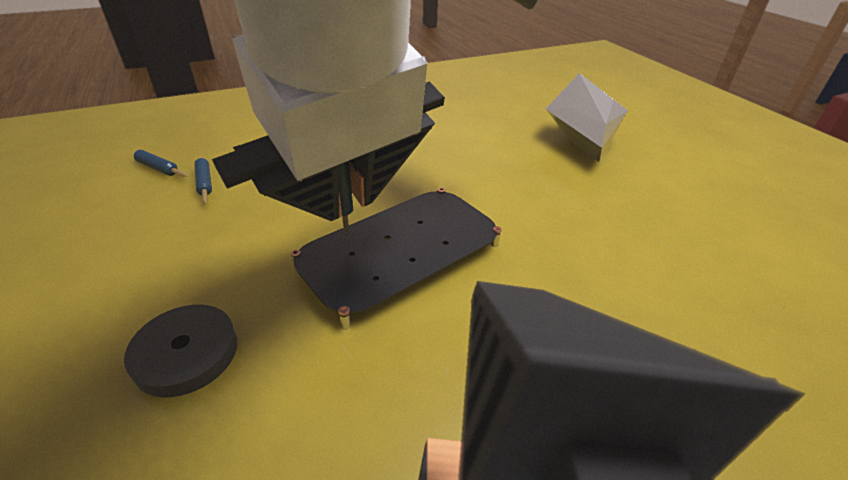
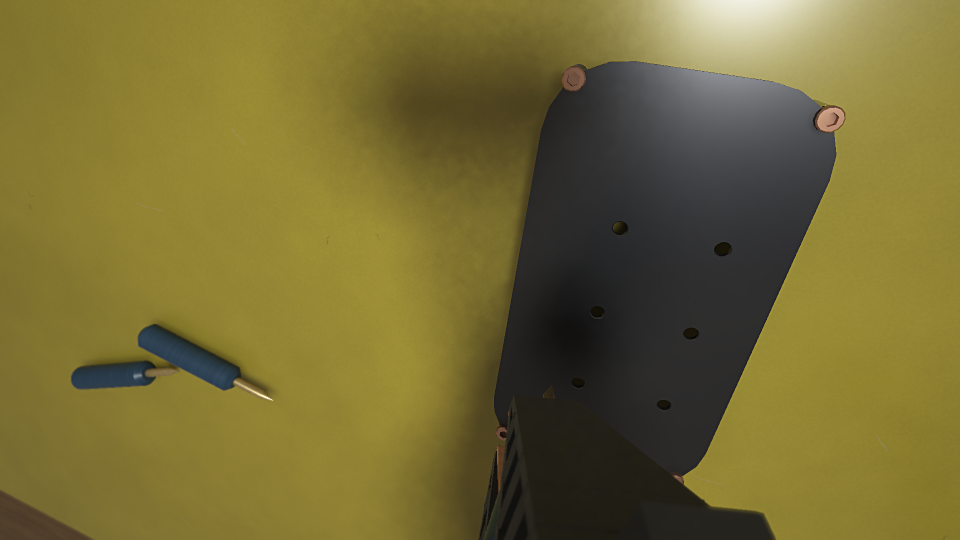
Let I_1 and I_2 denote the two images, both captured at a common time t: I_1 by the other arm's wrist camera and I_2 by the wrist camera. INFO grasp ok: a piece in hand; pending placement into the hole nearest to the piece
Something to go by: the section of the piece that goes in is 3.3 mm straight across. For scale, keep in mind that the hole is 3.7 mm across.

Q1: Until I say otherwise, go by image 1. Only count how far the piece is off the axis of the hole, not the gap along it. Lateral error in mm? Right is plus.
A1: -2 mm
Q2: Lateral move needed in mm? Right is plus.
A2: 2 mm
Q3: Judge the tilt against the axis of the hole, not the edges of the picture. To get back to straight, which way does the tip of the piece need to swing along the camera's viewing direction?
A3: Away from the camera
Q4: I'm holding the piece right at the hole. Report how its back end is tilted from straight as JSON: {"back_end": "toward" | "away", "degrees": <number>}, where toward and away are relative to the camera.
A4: {"back_end": "away", "degrees": 2}
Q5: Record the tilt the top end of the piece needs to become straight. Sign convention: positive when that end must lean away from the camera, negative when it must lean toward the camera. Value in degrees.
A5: -2°
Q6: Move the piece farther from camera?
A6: No
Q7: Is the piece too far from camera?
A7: Yes
